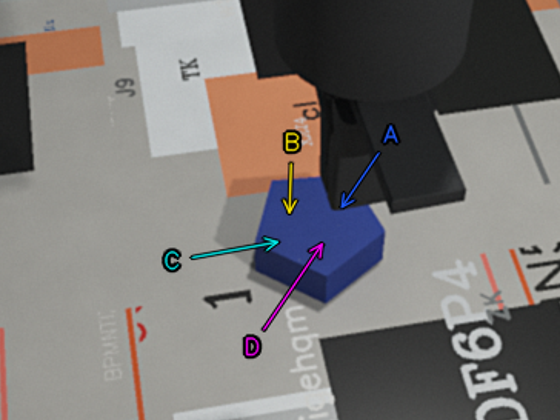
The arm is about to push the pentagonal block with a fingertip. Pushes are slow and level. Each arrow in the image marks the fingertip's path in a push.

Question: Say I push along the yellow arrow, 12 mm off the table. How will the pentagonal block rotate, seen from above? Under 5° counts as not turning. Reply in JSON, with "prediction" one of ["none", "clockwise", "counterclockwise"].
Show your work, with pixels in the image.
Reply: The push goes from [291, 163] to [289, 212].
In the image, it goes mostly down.
The center of mass is at [317, 234].
The push's line passes left of the center of mass.
Pushing down, left of the center of mass, turns it counterclockwise.
Answer: {"prediction": "counterclockwise"}
